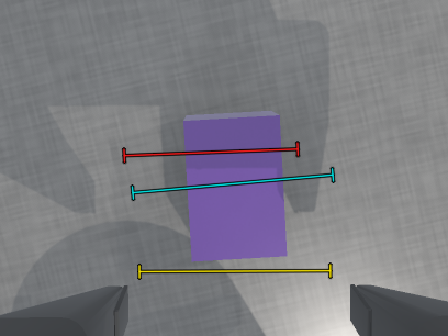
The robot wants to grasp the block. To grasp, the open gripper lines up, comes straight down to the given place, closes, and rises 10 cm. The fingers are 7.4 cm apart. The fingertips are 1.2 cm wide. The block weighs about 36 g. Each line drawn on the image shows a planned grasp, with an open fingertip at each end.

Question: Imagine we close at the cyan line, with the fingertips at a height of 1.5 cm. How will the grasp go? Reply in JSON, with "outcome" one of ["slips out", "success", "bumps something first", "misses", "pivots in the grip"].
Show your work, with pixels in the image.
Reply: Open fingertips: [132, 192] and [332, 174]
Way in: clear.
The fingers overlap it by 0.8 cm from their tips.
Width at the pads: 3.3 cm
Once gripped, the pads press on it head-on.
Weight: about 36 g
Center of mass: [233, 181], 0.0 cm horizontally from the middle of where it's gripped
The pads can hold that.
Answer: {"outcome": "success"}
